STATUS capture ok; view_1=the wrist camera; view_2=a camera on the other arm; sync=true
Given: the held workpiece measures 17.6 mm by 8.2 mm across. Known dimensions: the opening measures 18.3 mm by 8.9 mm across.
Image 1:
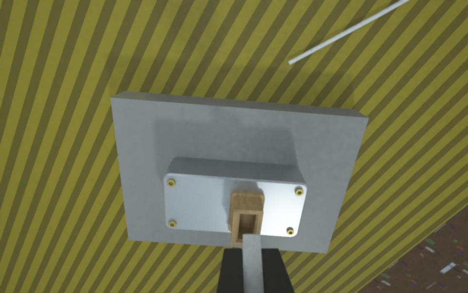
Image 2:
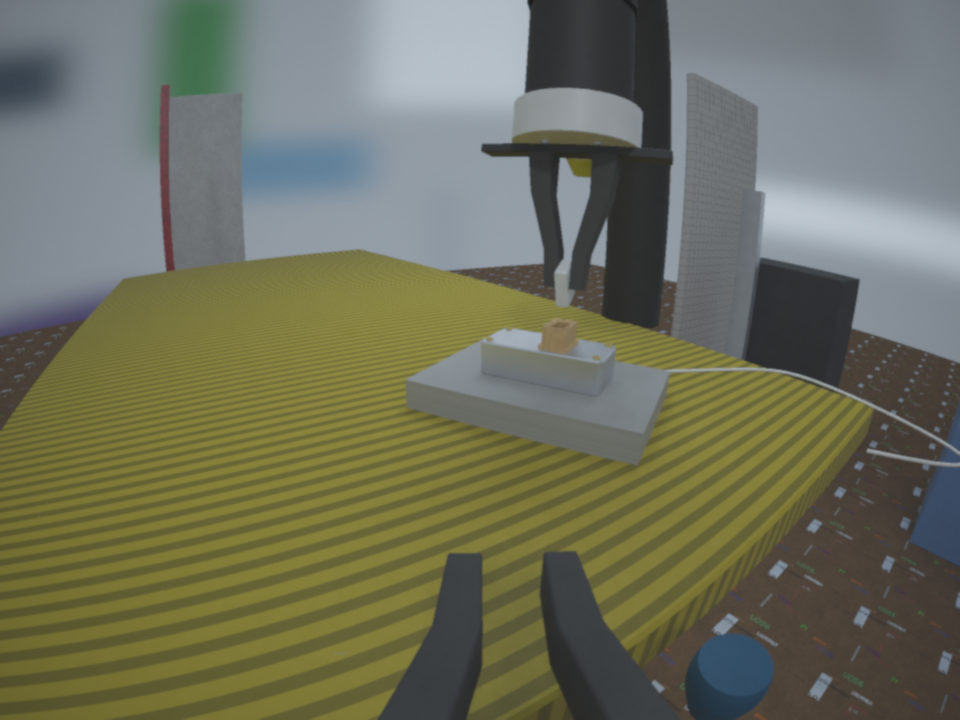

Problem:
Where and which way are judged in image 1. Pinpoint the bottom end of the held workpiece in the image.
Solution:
(250, 240)
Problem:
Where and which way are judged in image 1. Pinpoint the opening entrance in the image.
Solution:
(246, 228)
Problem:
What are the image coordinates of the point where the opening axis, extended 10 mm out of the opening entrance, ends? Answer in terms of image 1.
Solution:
(247, 242)
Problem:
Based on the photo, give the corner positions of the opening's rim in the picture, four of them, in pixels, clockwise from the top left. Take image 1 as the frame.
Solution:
(240, 215), (256, 216), (252, 241), (237, 240)
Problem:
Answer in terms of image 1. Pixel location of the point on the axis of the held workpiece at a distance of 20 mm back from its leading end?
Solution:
(252, 285)
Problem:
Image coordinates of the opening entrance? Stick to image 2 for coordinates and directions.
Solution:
(560, 323)
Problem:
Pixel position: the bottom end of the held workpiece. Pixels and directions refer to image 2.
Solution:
(565, 300)
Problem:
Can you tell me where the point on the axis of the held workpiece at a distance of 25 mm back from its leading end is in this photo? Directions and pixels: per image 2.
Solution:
(564, 267)
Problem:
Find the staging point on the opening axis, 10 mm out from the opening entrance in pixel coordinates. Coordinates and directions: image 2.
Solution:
(561, 309)
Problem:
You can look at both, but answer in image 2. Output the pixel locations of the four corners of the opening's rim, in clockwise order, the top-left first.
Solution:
(549, 325), (558, 320), (570, 321), (562, 327)
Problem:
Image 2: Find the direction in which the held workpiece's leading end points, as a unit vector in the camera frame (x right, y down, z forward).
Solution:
[0.13, 0.78, 0.61]
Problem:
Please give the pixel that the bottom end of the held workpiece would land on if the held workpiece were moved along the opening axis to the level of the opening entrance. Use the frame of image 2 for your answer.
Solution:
(564, 322)
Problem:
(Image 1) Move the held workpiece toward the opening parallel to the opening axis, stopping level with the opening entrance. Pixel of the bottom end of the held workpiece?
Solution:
(249, 220)
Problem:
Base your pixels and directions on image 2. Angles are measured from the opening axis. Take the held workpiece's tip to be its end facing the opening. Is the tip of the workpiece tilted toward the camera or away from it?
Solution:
away
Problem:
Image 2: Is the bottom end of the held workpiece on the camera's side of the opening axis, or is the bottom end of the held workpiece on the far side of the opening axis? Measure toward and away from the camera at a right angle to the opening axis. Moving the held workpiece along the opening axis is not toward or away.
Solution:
far side
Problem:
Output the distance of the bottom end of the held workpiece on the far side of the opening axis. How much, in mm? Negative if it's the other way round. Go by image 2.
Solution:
+5.2
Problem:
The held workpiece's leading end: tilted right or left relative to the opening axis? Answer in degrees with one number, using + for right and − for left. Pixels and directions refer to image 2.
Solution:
+5
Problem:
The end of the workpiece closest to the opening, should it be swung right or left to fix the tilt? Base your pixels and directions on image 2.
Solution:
It should be swung left.
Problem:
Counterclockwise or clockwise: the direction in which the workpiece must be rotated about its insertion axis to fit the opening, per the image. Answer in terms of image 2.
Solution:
clockwise
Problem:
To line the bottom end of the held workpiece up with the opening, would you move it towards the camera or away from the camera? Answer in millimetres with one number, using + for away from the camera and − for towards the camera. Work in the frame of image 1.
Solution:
+5.5
